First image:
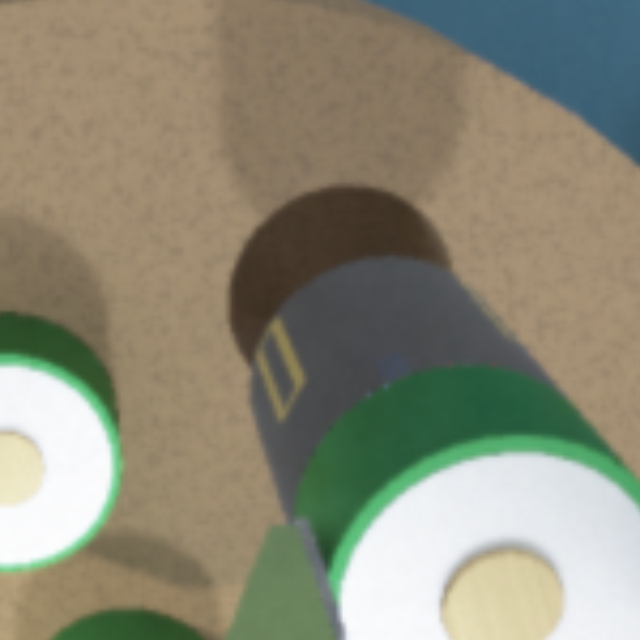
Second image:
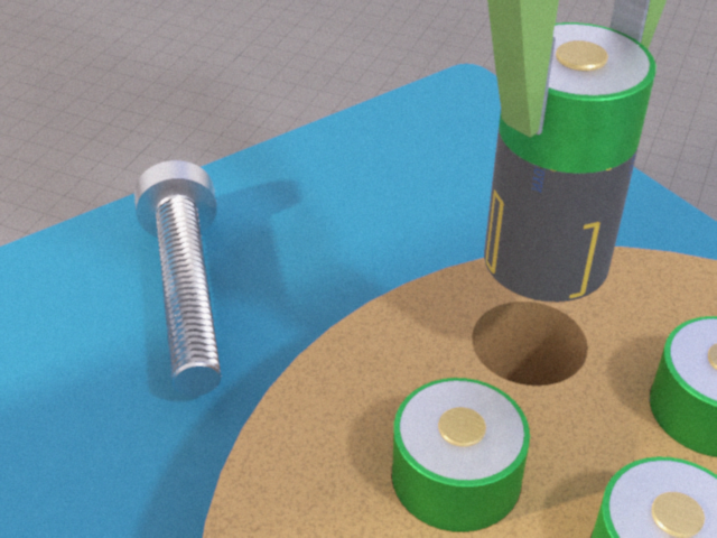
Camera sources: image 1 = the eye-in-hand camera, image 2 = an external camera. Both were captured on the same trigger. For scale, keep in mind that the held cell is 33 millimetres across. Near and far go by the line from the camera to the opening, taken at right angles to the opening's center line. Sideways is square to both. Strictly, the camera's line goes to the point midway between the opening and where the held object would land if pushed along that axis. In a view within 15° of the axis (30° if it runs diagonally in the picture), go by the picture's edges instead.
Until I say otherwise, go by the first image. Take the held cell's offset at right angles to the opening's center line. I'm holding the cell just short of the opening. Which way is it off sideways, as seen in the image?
Left.
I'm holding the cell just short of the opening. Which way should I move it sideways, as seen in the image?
Right.
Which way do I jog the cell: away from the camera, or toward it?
toward
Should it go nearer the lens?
Yes
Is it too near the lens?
No
